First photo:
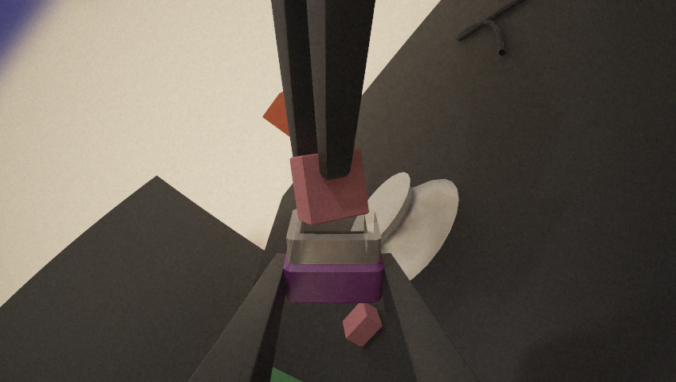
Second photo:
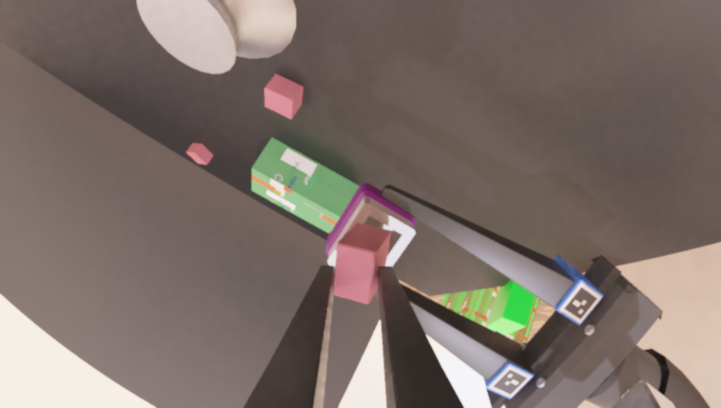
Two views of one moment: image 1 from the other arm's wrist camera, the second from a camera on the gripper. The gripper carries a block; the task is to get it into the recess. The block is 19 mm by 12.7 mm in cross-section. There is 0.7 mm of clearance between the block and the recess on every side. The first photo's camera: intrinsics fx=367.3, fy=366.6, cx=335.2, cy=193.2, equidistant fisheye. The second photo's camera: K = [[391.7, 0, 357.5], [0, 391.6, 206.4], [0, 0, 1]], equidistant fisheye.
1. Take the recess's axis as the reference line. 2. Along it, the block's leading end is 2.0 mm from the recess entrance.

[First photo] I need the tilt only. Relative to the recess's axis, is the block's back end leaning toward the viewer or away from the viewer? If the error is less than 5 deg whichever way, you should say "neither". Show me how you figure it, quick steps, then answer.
If it were straight, the block would be seen about 64° from end-on
It's seen about 80° from end-on
Its back end leans 80 - 64 = 16° away from the viewer, so its leading end points toward the viewer
So: Away
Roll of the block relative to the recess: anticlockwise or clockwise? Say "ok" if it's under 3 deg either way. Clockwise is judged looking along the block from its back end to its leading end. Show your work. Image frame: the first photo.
Across its leading end, its midline runs from [306, 223] to [358, 212]
Matched to the recess, that would run from [305, 221] to [361, 213]
So it's rolled about 24° anticlockwise
So: Anticlockwise
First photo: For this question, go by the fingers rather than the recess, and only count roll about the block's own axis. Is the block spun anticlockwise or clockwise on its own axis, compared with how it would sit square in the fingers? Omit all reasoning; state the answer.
Clockwise
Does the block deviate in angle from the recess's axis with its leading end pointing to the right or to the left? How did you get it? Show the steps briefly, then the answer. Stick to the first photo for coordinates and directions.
Leading end at [333, 217]
10 mm back along its center line: [328, 186]
If it were straight, that would be at [333, 187]
The difference has a component of 4.4 px to the left
At about 3.26 px/mm, that's 4.4 / 3.26 = 1.3 mm
Its back end leans asin(1.3 / 10) = 7° that way, so its leading end points to the right
So: Right
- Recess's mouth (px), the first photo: [333, 223]
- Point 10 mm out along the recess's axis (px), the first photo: [333, 193]
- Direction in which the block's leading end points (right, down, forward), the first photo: [0.14, 0.98, 0.11]
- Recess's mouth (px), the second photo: [370, 247]
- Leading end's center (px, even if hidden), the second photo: [370, 250]
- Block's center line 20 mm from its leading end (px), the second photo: [353, 274]
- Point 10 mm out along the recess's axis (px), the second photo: [371, 259]
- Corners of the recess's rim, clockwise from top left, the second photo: [369, 215], [402, 234], [372, 277], [340, 260]
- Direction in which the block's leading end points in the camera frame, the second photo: [0.30, -0.28, 0.91]
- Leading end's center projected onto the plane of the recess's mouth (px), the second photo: [370, 248]
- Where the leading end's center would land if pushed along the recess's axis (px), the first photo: [333, 223]
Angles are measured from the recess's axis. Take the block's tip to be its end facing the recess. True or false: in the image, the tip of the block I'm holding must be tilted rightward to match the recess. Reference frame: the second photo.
False
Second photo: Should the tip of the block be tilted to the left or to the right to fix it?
The tip should be tilted to the left.
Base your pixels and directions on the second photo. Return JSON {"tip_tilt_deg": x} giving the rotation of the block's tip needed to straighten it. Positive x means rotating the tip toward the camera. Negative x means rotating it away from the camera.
{"tip_tilt_deg": 3}
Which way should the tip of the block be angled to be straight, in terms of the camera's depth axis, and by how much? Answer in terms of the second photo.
Toward the camera, 3°
